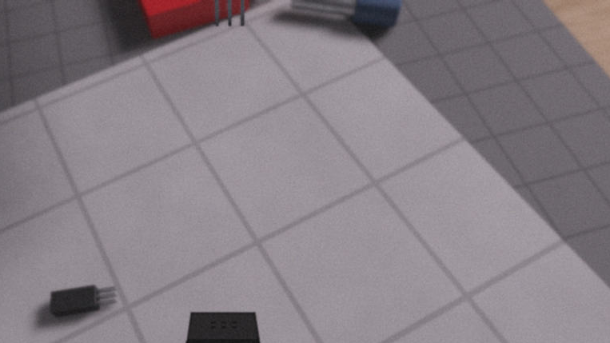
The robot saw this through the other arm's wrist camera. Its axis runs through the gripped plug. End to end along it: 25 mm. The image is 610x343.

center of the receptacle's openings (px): (223, 324)
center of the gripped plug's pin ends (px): (229, 26)
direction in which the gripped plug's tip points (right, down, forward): [0.02, 0.93, 0.38]
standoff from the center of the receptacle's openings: 67.6 mm
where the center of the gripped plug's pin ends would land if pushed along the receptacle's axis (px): (228, 326)

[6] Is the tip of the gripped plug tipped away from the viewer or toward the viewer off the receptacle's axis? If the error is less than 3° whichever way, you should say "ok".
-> away

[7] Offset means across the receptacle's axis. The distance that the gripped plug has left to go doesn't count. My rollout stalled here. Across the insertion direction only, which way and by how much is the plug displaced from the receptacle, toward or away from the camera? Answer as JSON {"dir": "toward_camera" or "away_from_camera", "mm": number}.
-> {"dir": "toward_camera", "mm": 1.1}

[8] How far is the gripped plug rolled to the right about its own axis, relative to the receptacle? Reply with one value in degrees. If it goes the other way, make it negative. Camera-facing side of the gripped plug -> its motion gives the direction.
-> 0

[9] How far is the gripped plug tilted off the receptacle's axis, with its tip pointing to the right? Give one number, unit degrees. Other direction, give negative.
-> +1
